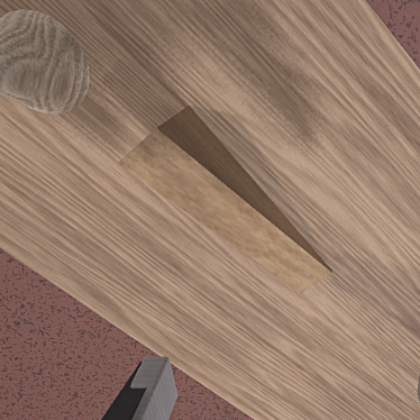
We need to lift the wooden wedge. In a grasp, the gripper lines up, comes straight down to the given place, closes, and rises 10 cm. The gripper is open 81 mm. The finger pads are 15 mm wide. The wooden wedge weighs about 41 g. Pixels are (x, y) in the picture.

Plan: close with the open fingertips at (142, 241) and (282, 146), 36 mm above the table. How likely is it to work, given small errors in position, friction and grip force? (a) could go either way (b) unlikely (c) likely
a
